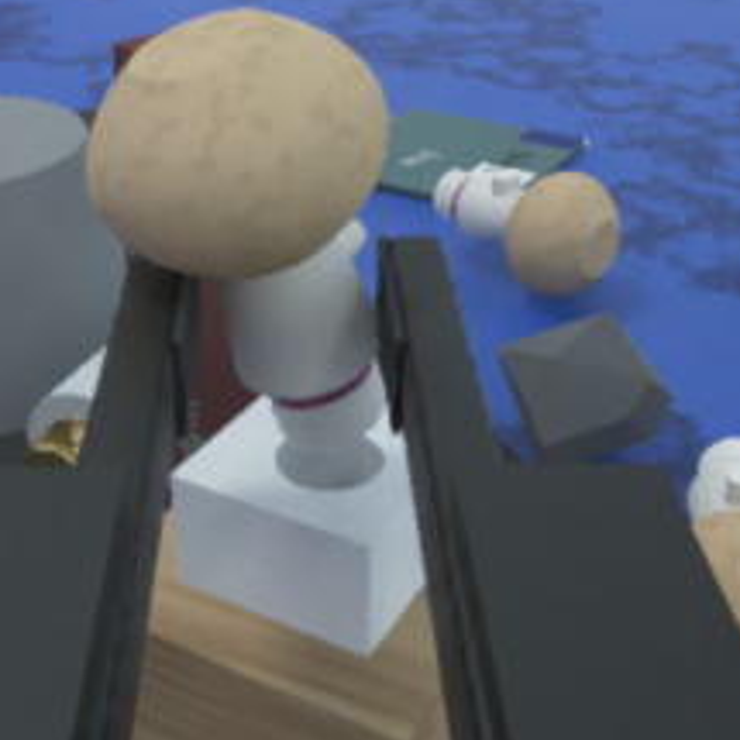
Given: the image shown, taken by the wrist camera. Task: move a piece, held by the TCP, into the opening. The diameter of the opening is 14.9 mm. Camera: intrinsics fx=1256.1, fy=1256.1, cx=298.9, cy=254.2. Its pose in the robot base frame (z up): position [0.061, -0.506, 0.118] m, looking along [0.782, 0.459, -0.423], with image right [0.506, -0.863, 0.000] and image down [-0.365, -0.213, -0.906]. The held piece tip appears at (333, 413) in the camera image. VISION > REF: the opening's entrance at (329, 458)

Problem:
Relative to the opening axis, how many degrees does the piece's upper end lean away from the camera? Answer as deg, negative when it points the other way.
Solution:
-7
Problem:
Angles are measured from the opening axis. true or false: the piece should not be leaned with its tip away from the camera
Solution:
true
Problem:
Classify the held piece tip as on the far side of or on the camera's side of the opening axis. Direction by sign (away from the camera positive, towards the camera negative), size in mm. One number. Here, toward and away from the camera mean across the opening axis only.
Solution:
-2.0
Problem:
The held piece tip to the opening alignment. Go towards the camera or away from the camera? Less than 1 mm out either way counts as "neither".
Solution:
away
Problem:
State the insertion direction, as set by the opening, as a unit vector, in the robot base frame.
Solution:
[0.00, 0.00, -1.00]
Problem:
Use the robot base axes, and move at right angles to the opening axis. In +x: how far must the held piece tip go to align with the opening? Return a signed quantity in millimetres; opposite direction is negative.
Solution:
1.6
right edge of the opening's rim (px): (384, 459)
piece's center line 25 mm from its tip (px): (277, 256)
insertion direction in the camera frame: [0.00, 0.91, 0.42]
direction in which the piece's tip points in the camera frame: [0.28, 0.82, 0.50]
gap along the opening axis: 8.4 mm
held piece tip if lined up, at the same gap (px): (330, 405)
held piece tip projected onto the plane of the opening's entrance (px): (332, 467)
